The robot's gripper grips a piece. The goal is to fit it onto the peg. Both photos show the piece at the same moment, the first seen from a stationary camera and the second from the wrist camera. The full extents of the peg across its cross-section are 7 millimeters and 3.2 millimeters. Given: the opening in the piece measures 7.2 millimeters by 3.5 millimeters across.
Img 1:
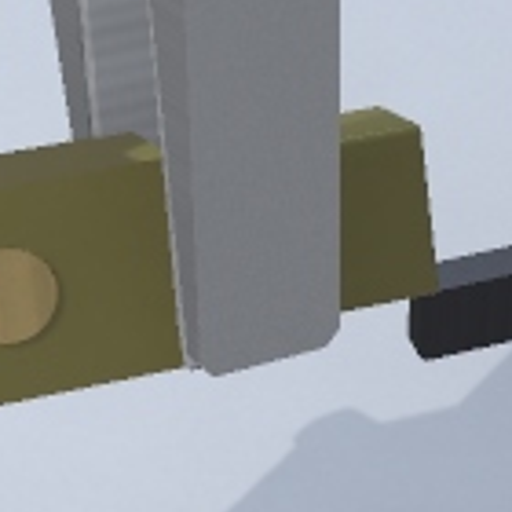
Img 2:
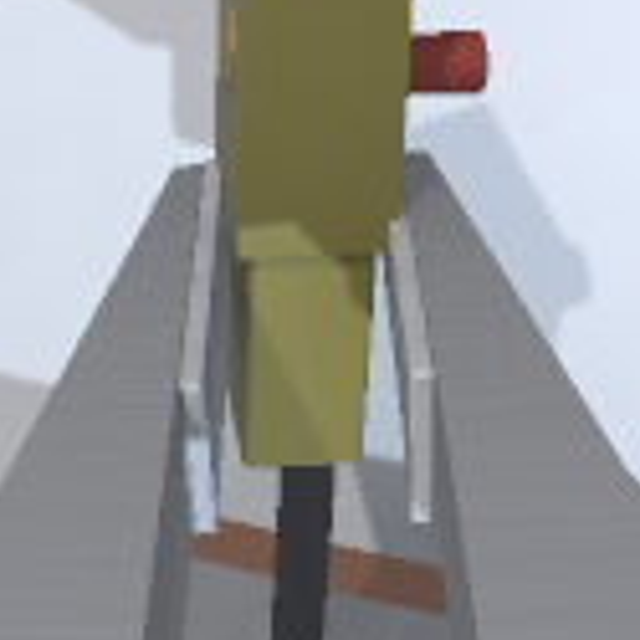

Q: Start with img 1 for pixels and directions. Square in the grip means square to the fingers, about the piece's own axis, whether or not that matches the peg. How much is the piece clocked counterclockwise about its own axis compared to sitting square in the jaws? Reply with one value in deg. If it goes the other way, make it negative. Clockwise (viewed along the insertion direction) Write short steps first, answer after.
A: Across its leading end, its midline runs from x=400, y=113 to x=419, y=282
Square in the fingers, that would run from x=405, y=116 to x=414, y=279
So it's rolled about 8° counterclockwise
So: 8
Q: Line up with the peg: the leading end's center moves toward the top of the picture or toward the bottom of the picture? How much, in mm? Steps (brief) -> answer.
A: Leading end at x=410, y=198, peg at x=414, y=315
Gap along the axis ≈ 0.3 mm
Pushed straight on, it lands at x=413, y=197
Its miss has a component of 115.4 px toward the top of the picture
Scale that way ≈ 13.06 px/mm
Offset = 115.4 / 13.06 = 8.8 mm
So: 8.8 mm down
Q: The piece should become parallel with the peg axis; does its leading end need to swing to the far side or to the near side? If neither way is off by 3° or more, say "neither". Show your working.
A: If it were straight, the piece would be seen about 73° from end-on
It's seen about 72° from end-on
Its rear end leans 73 - 72 = 1° to the near side, so its leading end points to the far side
So: neither
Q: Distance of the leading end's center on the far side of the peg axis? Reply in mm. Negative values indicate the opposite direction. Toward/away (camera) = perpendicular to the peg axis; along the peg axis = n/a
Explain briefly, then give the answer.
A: Img 1: leading end at x=410, y=198, peg at x=414, y=315
Img 2: leading end at x=291, y=422, peg at x=314, y=363
Let g be the gap along the axis, d the offset away from img 1's camera, and s the offset downward in img 1
s ≈ -8.8 mm
In img 1 it looks -1.5 mm out along the axis: 0.96 g + 0.29 d = -1.5
In img 2 it looks -1.6 mm across the axis (right is positive): 0.9 d - 0.43 s = -1.6
Solving: g = 0.2 mm, d = -6.0 mm
So: -6.0
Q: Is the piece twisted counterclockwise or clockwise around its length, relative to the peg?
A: counterclockwise
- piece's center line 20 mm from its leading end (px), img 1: x=155, y=247
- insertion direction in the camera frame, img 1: [0.89, -0.17, 0.41]
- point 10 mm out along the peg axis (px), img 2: x=320, y=261
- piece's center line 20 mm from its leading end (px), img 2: x=301, y=201
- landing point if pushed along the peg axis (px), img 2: x=291, y=425
